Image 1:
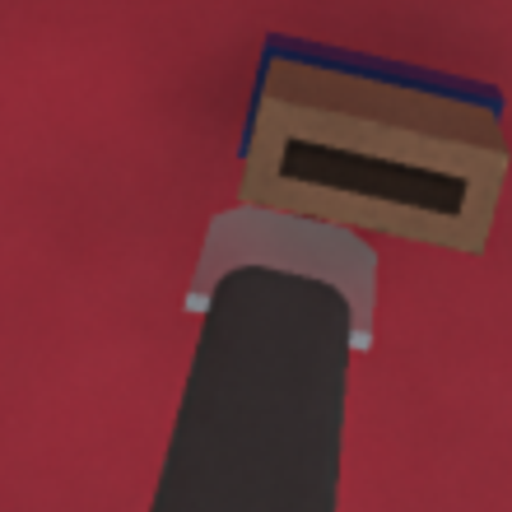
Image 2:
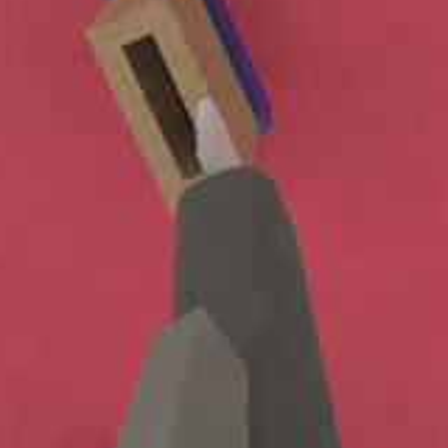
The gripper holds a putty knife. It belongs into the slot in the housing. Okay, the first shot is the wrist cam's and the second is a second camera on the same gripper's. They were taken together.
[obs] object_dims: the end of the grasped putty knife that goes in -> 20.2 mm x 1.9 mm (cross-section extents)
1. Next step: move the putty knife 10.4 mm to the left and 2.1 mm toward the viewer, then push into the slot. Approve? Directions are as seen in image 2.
No. Tilt the putty knife's rear end 4° to the left and 2° away from the viewer, pivoting on its leading end. Then make that move, and push it straight in.

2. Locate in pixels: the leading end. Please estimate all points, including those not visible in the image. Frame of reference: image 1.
[297, 220]

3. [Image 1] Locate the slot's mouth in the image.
[373, 177]

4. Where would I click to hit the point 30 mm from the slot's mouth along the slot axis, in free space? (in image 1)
[377, 240]

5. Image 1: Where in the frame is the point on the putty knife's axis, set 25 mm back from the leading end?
[283, 294]

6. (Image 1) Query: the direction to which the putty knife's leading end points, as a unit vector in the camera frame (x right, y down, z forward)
[0.00, -0.51, 0.86]

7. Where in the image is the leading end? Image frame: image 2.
[229, 145]

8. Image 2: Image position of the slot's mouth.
[168, 108]

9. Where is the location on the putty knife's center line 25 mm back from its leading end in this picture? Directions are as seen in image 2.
[234, 200]

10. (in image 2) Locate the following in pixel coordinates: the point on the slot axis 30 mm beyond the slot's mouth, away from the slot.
[144, 174]

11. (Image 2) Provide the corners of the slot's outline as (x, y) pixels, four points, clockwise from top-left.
[121, 46], [152, 33], [214, 169], [184, 181]

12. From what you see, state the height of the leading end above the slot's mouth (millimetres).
3.1

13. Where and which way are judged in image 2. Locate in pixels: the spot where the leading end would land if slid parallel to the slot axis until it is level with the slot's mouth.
[230, 139]

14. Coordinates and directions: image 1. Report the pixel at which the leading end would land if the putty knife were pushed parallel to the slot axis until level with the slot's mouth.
[298, 213]
